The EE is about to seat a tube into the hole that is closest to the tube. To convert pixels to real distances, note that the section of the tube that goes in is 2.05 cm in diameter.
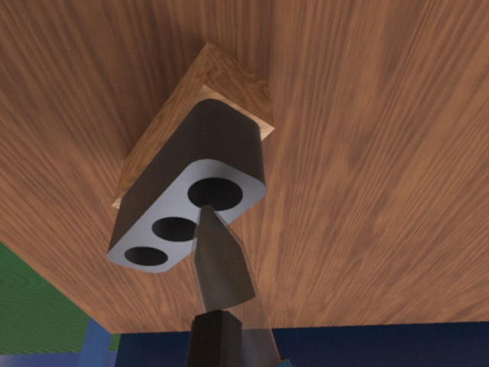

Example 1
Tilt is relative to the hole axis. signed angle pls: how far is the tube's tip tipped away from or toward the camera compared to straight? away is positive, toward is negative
-10.3°
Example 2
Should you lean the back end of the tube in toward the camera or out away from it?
toward
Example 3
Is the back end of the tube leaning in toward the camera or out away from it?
away
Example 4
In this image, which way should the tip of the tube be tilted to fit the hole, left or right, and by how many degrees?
Right, 16.5 degrees
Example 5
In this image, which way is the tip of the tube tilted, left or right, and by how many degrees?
Left, 16.5 degrees
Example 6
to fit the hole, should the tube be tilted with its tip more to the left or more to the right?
right
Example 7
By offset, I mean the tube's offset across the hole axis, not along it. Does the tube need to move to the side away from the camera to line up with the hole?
No
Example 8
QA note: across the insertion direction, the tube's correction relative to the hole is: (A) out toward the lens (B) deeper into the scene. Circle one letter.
A
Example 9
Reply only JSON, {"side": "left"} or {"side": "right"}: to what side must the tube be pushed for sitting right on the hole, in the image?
{"side": "right"}
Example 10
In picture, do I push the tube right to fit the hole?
Yes
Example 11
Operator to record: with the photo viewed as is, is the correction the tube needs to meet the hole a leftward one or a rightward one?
Rightward
